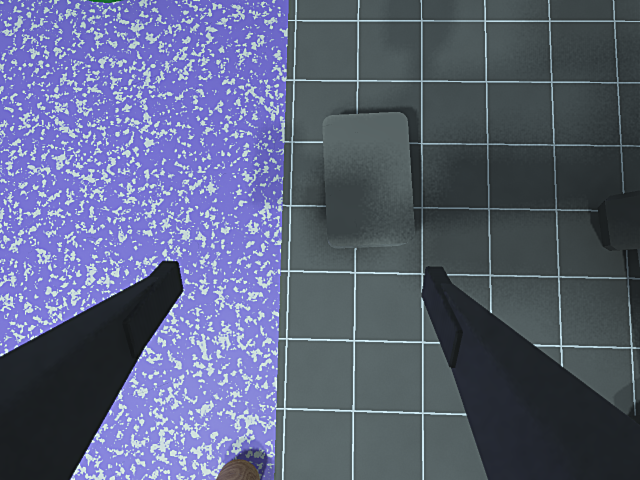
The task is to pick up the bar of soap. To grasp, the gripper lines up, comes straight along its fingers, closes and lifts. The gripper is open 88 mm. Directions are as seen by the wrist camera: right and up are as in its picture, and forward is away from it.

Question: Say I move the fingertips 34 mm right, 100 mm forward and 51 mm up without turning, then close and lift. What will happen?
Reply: It's held firmly, and lifts cleanly.

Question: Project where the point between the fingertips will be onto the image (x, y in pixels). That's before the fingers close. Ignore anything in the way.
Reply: [362, 182]

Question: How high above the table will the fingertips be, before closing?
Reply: 6 mm

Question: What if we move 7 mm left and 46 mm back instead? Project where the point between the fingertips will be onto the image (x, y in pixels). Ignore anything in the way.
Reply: [261, 299]

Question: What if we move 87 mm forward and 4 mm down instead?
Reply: [308, 269]

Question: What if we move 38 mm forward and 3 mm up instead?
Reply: [305, 262]

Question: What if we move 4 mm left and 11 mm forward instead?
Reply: [293, 275]

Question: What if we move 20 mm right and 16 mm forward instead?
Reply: [352, 273]

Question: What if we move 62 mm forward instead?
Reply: [307, 266]

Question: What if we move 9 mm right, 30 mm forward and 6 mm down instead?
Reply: [325, 284]

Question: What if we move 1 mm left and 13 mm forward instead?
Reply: [299, 275]
